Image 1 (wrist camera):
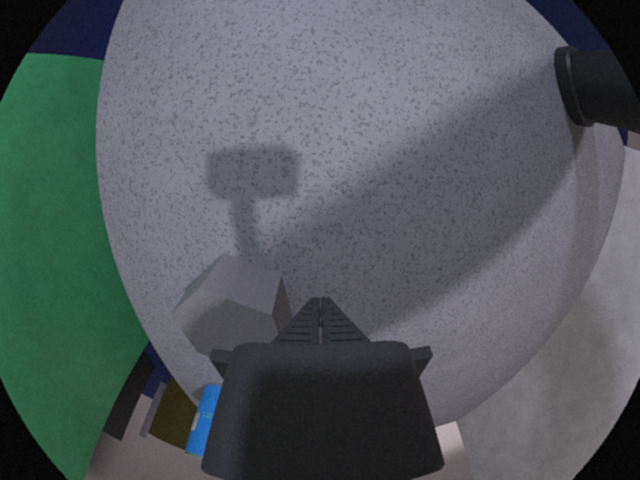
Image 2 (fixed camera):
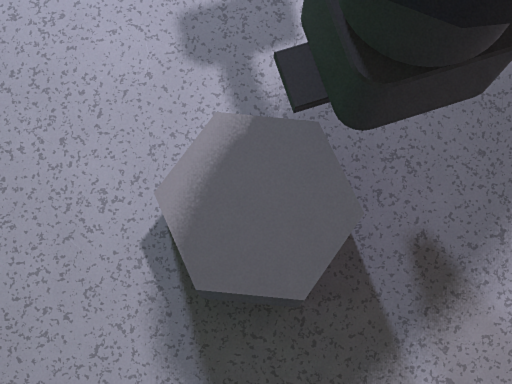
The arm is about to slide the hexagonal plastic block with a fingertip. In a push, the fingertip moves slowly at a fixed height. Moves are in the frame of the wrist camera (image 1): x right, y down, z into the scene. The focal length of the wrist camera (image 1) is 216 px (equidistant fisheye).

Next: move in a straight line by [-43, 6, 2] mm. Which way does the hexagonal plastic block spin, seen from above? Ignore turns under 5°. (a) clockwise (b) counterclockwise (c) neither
b

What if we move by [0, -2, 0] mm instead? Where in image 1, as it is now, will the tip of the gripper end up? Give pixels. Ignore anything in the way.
[320, 297]

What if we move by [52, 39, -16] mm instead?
[409, 366]
